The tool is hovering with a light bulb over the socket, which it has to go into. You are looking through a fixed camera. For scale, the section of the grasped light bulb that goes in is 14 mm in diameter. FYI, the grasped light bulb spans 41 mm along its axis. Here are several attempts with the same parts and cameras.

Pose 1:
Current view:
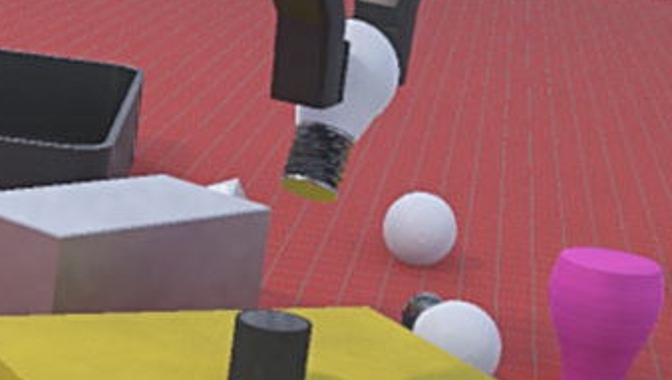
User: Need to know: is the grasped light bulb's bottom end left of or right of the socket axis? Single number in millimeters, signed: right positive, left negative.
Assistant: 3.7
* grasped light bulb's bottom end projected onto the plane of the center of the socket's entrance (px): (289, 324)
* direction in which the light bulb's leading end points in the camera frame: [-0.26, 0.90, -0.36]

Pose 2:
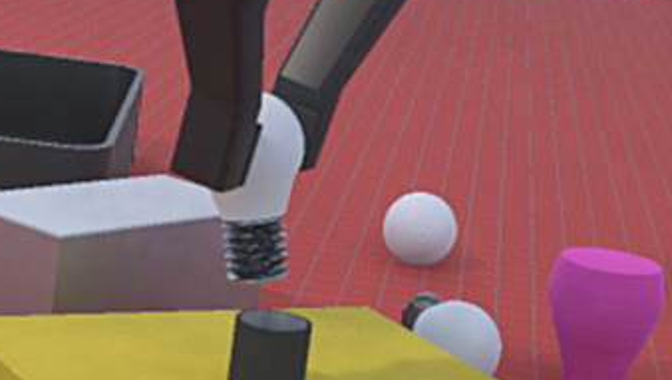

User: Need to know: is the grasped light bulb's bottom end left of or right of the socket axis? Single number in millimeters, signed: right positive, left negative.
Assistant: -4.8
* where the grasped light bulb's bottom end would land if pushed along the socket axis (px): (250, 331)
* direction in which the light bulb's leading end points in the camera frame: [0.07, 0.99, 0.09]

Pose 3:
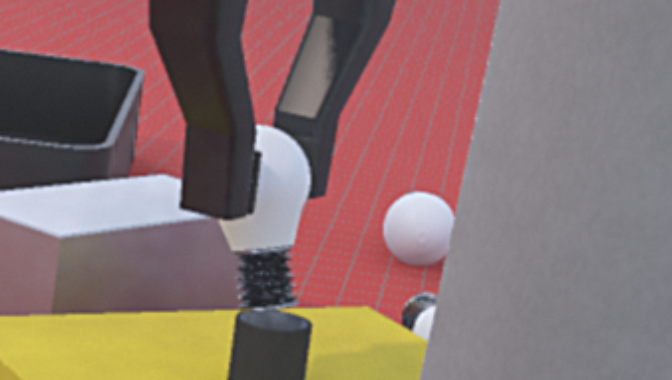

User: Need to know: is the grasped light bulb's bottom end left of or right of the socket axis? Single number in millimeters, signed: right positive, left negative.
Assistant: -1.5
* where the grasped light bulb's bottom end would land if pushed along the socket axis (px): (267, 318)
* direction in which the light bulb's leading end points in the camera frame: [0.10, 0.99, -0.02]

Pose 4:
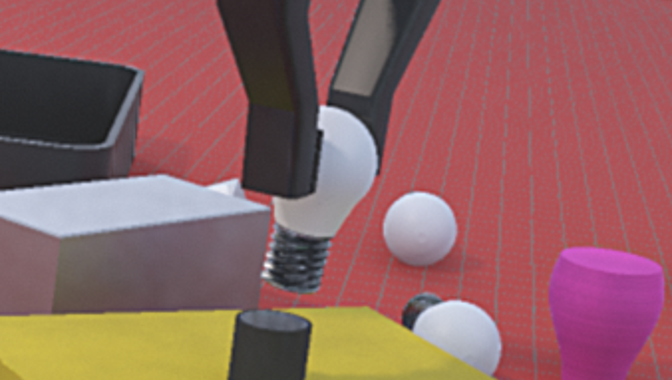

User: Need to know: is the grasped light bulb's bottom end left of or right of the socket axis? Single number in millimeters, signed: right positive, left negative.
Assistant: 2.4
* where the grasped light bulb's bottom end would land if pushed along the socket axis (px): (284, 321)
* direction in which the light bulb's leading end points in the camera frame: [-0.26, 0.95, 0.17]

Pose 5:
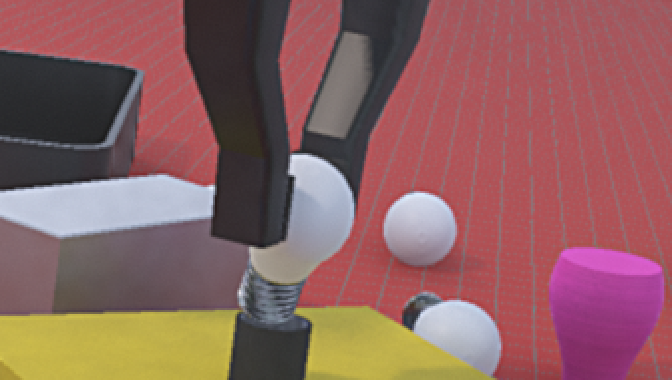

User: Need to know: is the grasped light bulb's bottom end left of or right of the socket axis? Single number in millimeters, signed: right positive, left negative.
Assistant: -2.3
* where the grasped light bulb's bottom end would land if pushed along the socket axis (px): (264, 318)
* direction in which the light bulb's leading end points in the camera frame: [-0.30, 0.76, 0.58]

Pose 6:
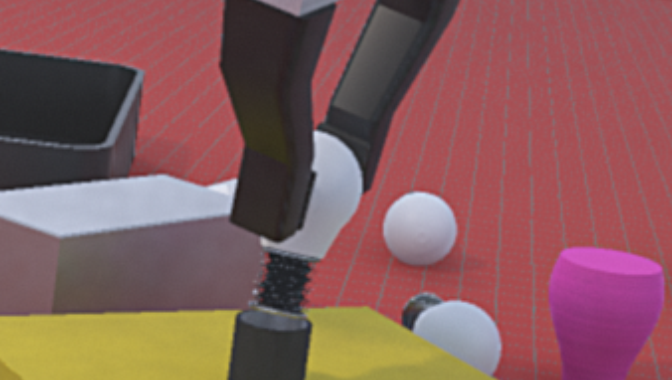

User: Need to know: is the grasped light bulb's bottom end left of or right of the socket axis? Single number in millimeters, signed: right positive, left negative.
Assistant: 0.5
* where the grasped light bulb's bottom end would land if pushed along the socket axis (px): (275, 327)
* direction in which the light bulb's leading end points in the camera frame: [-0.22, 0.97, -0.09]

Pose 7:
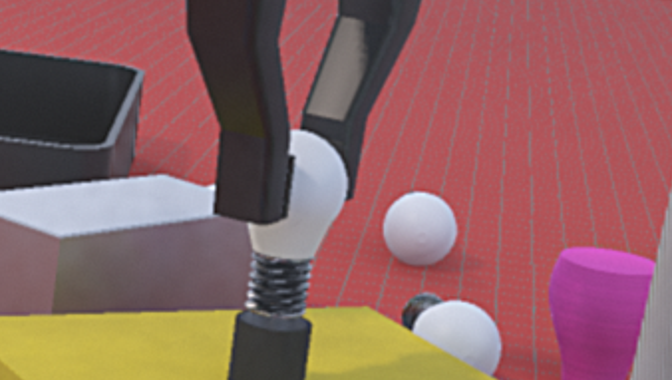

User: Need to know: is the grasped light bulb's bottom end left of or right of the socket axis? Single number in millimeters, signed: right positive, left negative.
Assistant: 0.0
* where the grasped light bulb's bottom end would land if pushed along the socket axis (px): (274, 320)
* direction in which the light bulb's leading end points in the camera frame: [-0.14, 0.98, 0.13]

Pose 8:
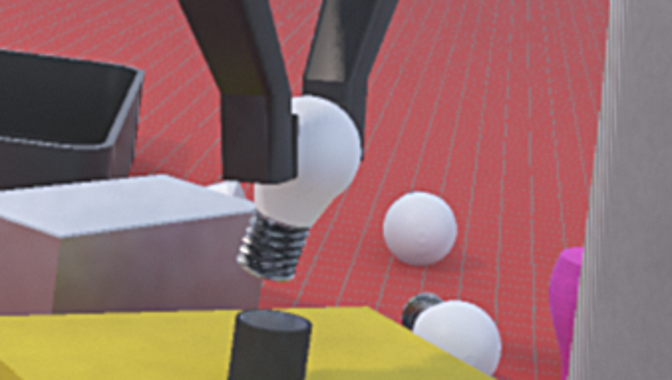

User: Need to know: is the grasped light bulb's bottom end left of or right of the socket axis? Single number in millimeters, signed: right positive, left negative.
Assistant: -3.7
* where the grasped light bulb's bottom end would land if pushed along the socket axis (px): (258, 316)
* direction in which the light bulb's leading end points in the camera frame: [-0.34, 0.92, 0.20]
